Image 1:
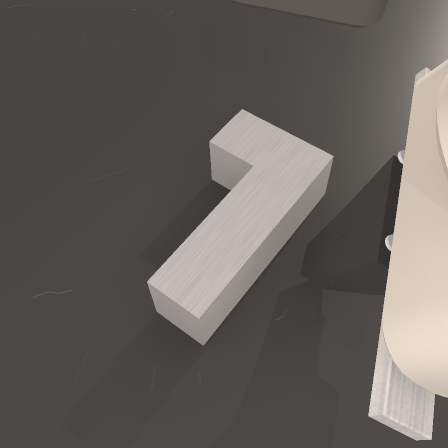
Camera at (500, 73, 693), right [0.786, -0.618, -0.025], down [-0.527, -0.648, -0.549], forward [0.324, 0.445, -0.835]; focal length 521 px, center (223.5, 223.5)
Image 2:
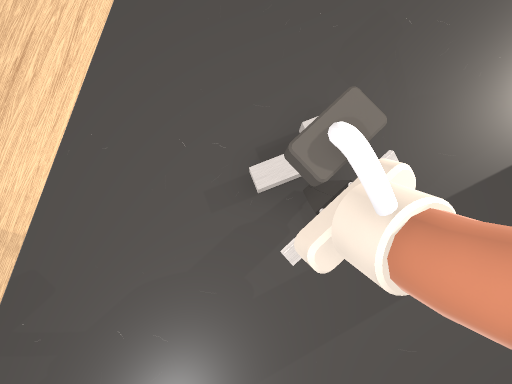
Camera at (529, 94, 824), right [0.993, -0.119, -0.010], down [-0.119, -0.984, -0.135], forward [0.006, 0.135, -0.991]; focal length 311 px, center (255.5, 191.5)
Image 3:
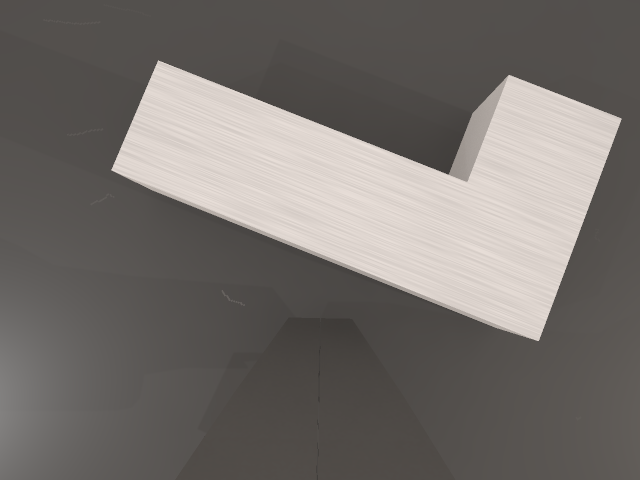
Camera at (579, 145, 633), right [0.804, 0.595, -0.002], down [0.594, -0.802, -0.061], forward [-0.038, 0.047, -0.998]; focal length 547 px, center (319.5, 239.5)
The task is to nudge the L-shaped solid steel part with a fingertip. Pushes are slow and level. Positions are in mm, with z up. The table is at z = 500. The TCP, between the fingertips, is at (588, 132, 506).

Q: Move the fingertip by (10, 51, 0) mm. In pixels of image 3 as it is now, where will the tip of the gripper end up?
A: (482, 189)

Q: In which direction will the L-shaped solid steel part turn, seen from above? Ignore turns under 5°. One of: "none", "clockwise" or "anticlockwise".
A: anticlockwise

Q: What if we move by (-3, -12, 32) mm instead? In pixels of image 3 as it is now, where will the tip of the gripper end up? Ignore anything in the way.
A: (262, 409)
